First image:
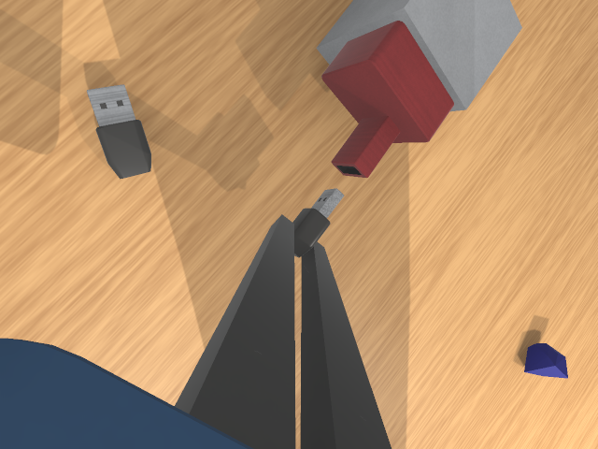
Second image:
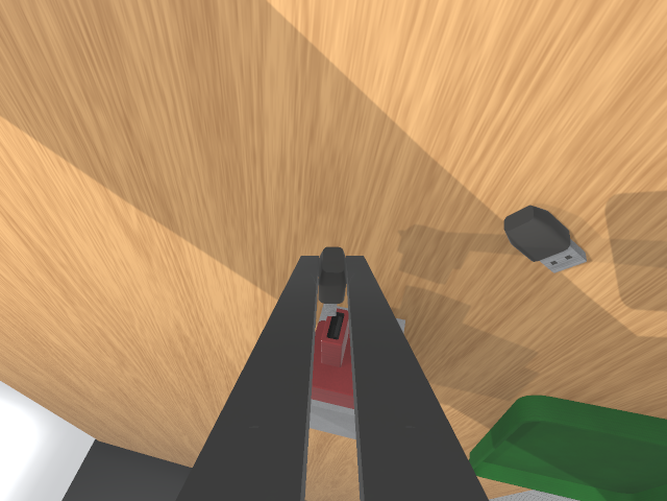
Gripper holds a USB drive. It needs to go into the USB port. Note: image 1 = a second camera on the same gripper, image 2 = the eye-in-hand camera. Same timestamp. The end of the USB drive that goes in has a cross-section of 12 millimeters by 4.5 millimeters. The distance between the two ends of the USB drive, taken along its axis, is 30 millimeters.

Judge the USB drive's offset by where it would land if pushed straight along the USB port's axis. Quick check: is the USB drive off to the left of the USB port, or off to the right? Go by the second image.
It's off to the left.
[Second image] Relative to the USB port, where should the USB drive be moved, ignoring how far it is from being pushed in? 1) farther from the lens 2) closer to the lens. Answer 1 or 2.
2
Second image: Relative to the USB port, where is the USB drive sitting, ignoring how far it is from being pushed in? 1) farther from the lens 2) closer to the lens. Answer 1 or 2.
1
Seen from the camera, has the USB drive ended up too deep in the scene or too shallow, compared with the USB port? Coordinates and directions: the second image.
Too deep
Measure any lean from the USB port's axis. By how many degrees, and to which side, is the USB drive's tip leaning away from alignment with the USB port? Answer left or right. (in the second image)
2 degrees, left
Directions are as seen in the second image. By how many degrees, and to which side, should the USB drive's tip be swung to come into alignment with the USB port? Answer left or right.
2 degrees, right
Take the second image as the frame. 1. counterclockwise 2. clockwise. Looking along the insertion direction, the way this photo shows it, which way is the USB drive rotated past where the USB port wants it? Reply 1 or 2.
1
